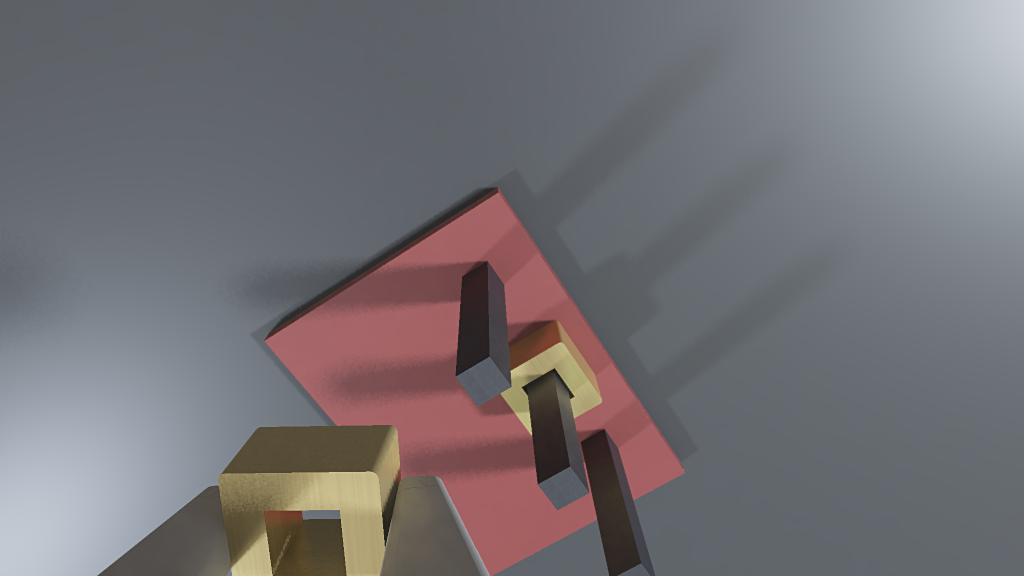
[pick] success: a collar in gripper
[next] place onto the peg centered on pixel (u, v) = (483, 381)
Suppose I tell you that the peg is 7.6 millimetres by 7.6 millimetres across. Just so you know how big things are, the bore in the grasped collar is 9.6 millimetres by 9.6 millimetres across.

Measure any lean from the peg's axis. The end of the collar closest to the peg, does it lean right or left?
It leans right.
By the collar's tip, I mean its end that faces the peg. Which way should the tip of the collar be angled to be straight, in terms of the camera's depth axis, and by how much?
Toward the camera, 5°
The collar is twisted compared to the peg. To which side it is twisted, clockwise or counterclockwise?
Clockwise
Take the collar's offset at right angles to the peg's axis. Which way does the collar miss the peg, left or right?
left
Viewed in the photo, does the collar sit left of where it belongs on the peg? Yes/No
Yes
